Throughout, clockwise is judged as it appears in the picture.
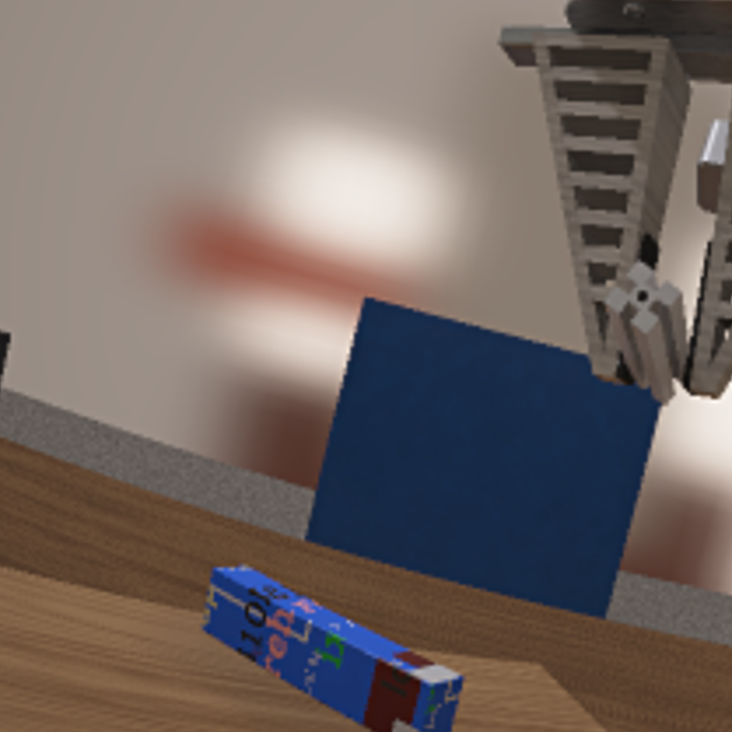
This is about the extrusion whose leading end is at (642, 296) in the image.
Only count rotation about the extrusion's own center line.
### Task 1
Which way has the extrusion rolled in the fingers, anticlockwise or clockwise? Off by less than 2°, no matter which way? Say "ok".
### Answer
Clockwise

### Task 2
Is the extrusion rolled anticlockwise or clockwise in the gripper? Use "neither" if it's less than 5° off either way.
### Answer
Clockwise
